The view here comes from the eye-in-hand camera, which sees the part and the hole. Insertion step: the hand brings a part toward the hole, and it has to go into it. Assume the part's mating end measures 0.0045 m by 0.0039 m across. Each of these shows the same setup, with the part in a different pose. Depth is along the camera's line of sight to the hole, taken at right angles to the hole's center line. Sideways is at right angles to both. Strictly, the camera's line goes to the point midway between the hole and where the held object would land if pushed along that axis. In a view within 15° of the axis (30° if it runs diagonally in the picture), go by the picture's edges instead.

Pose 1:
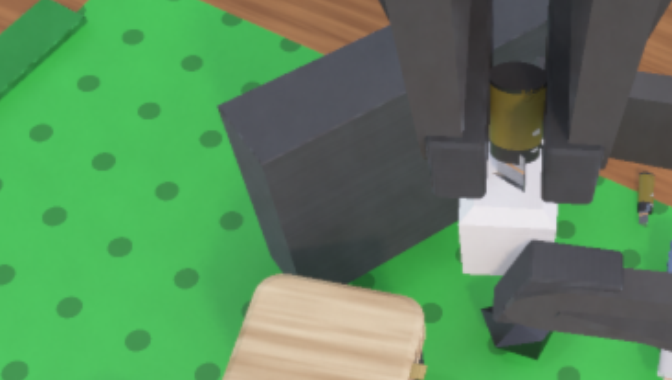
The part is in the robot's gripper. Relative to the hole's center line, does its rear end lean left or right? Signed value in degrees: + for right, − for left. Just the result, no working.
0
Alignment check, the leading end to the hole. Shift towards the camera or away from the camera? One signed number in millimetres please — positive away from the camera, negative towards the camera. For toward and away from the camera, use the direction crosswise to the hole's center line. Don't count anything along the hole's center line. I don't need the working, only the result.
0.0
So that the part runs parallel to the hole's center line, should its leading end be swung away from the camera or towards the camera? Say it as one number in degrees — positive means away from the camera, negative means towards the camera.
0
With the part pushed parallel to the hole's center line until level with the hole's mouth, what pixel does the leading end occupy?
(514, 174)

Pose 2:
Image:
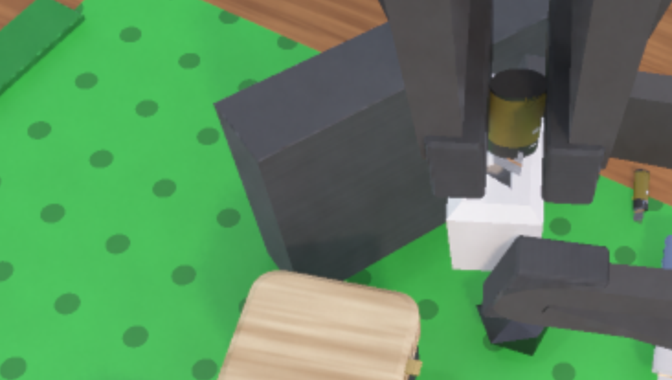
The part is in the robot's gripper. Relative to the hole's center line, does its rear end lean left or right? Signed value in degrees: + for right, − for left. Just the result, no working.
2
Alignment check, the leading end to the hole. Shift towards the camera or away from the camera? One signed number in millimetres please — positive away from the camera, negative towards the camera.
0.0
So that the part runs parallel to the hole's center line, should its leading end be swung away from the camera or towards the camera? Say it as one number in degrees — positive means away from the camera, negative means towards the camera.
-5
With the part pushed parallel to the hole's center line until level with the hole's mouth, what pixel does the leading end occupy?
(510, 170)

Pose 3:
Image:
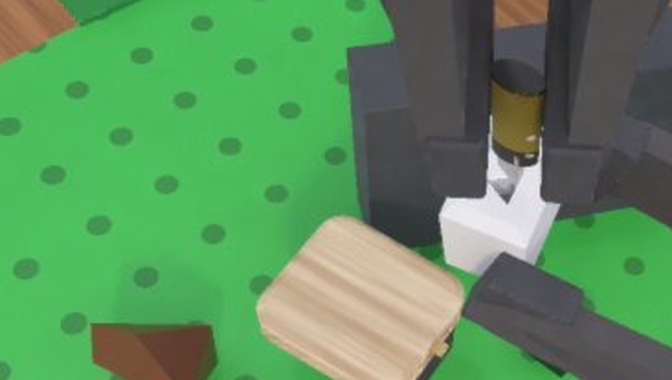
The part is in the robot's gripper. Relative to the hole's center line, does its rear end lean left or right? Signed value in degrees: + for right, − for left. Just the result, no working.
0
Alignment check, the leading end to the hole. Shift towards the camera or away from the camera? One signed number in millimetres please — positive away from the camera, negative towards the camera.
1.0
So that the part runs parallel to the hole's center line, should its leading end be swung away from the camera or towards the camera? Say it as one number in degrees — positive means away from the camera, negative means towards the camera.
0
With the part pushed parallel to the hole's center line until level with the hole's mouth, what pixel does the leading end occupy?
(513, 193)

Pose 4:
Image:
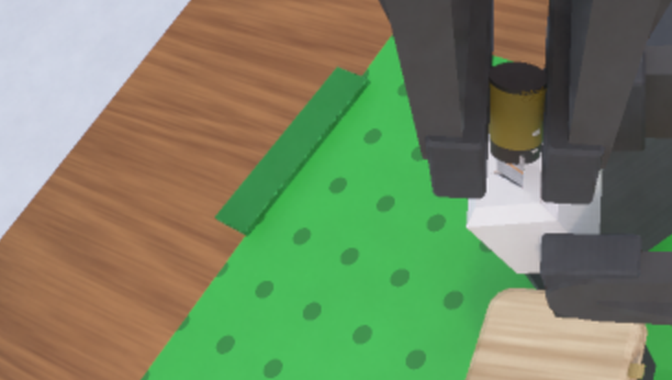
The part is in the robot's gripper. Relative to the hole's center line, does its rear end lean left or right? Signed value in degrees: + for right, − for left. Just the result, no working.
17
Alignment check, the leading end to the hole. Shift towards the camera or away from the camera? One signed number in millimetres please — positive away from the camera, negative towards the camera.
1.2
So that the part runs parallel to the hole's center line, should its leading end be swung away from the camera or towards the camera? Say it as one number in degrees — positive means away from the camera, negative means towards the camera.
-13
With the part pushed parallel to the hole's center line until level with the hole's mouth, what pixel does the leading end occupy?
(518, 176)

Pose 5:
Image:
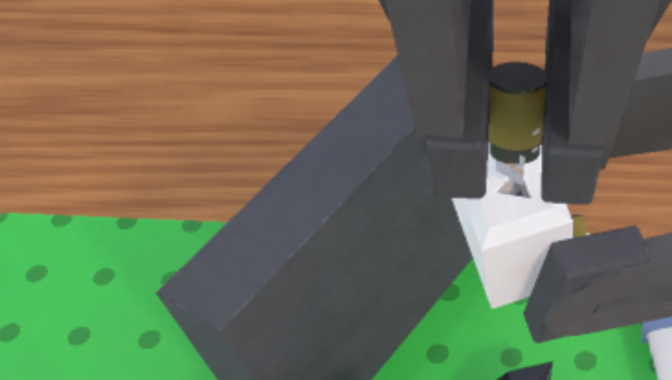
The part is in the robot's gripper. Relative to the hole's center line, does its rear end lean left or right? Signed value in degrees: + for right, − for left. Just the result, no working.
3
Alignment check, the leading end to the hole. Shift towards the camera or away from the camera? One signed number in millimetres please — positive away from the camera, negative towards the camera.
-0.1
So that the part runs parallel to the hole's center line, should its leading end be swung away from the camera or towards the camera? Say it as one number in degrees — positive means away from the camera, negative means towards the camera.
-6
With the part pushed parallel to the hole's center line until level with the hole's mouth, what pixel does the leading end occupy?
(515, 185)

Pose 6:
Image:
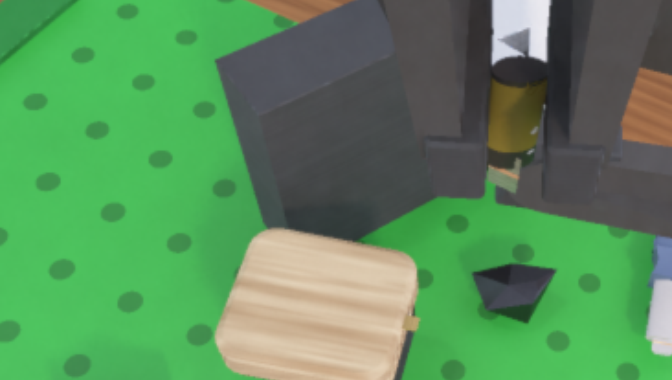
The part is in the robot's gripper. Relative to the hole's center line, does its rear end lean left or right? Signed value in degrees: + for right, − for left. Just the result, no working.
2
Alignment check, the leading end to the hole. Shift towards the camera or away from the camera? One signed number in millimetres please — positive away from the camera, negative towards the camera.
23.6
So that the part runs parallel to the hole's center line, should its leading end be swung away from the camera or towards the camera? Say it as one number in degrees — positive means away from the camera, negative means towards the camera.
4
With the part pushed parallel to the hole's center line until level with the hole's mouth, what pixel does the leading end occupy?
(504, 181)

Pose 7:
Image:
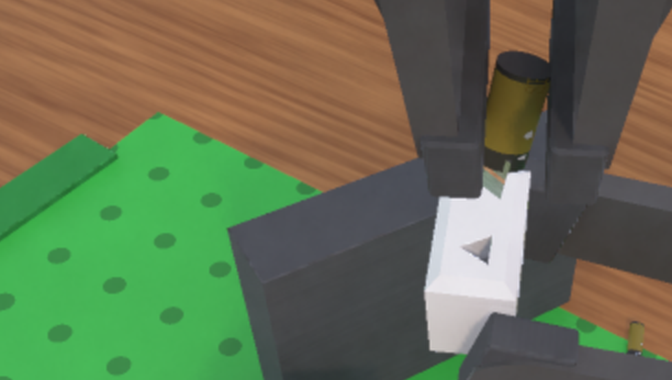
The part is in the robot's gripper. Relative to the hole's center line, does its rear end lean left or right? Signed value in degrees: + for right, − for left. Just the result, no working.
7
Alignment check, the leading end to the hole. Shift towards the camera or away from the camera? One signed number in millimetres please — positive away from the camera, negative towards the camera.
-1.2
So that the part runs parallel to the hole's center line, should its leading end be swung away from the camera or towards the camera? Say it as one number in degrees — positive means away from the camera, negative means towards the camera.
-1
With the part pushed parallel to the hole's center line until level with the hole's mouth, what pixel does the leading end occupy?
(491, 242)

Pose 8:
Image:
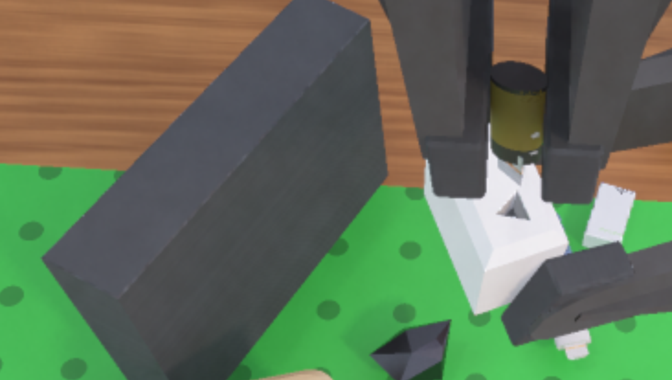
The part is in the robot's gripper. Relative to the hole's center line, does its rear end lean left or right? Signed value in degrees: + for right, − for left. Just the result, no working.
-5
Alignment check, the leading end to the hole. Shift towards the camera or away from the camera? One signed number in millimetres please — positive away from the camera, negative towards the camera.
-0.5
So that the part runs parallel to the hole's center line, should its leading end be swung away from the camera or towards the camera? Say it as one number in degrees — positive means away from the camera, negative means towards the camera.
-3
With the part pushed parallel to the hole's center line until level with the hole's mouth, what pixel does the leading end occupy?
(507, 203)
